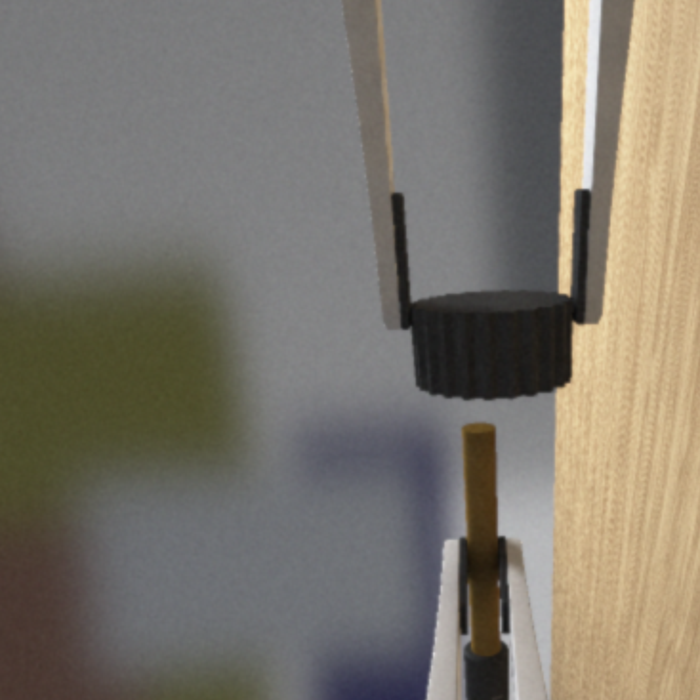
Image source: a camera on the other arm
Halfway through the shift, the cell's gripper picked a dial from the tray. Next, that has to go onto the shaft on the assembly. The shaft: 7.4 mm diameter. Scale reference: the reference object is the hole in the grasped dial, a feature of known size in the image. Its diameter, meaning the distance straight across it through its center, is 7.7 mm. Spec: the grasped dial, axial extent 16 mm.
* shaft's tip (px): (478, 427)
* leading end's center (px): (493, 380)
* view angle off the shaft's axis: 73.2°
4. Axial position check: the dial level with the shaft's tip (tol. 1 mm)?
no
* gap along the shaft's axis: 9.3 mm
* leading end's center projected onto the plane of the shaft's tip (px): (494, 423)
